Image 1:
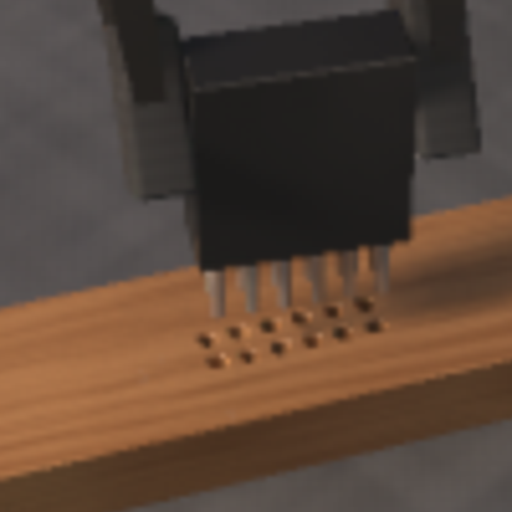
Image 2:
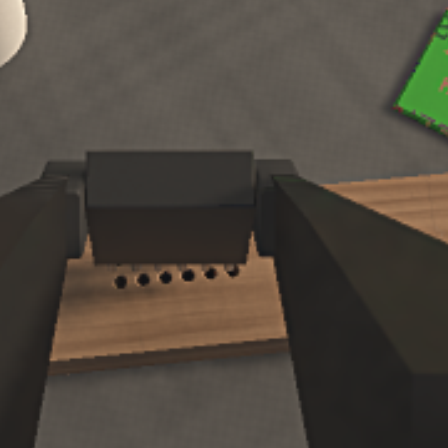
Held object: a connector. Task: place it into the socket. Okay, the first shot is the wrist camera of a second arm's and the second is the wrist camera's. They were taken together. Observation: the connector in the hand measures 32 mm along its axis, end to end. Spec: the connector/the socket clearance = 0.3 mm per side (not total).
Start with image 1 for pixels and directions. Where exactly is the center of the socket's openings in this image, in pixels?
[291, 332]
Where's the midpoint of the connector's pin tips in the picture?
[297, 290]
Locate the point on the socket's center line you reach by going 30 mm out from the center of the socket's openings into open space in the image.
[290, 113]
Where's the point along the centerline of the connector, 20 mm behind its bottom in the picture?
[297, 143]
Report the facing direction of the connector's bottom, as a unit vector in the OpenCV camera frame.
[-0.02, 0.65, 0.76]
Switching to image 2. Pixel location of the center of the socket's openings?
[175, 265]
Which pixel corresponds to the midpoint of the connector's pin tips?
[170, 256]
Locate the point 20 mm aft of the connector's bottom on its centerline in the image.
[170, 210]
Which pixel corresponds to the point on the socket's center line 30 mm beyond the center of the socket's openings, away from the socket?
[176, 196]
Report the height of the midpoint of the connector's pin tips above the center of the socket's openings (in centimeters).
0.6
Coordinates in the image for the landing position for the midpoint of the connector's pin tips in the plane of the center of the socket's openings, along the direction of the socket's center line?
[170, 268]
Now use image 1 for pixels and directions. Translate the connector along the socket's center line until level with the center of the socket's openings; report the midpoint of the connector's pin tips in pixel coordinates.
[297, 328]
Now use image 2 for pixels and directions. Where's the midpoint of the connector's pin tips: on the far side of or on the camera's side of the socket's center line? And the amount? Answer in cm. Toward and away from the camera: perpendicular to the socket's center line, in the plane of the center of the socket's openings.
0.0 cm
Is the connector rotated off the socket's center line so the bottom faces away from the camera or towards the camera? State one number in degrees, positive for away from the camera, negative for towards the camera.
0
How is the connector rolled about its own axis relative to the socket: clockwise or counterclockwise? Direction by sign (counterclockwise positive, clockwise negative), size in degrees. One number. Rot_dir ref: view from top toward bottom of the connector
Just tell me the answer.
-5
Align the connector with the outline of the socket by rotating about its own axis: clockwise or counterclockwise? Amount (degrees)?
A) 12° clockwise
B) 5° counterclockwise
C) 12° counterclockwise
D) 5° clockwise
B
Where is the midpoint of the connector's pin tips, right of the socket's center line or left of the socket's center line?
Left
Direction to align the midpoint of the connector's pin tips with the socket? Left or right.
Right
